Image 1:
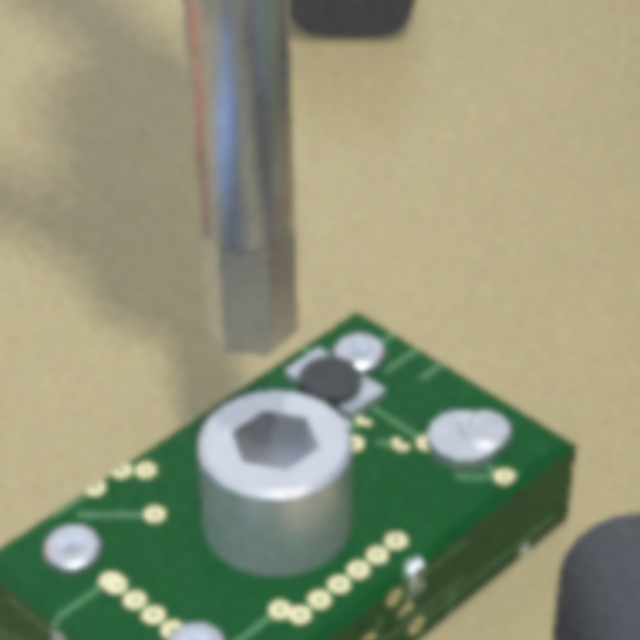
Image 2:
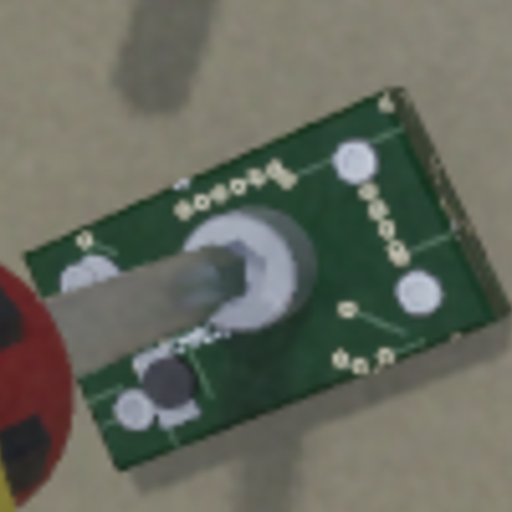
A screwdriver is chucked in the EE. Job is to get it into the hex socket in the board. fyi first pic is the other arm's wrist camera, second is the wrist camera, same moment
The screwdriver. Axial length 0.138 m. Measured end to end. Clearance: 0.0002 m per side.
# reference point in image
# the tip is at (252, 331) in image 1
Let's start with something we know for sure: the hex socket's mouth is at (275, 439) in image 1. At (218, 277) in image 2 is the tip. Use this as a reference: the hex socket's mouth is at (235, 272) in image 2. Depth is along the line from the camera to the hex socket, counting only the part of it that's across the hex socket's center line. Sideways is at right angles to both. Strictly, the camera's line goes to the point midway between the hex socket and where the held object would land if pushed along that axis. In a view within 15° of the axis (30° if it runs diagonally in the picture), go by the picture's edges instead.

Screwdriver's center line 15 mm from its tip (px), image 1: (243, 159)
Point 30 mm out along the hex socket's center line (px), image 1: (267, 110)
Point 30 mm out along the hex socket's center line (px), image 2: (139, 305)
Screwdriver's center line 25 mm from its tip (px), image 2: (136, 309)
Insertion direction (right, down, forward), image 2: [0.48, 0.03, 0.88]
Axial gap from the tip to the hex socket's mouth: 12 mm
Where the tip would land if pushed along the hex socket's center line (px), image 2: (253, 265)
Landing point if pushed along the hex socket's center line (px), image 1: (256, 452)
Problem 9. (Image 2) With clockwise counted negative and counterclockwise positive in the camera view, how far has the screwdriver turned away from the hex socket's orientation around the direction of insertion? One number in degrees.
+11°
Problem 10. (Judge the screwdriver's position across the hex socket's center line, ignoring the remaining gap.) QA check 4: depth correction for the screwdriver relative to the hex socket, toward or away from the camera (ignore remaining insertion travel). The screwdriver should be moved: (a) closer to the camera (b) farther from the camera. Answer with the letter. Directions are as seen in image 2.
b
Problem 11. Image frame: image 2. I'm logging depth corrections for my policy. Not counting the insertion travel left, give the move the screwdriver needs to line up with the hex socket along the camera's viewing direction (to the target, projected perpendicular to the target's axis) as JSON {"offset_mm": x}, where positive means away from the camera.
{"offset_mm": 2}
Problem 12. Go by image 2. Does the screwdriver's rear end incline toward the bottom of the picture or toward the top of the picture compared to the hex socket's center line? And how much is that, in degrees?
Down, 1°
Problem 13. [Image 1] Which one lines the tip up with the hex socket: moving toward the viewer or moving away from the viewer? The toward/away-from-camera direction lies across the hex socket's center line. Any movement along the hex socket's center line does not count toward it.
Away
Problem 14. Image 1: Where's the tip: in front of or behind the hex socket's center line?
In front
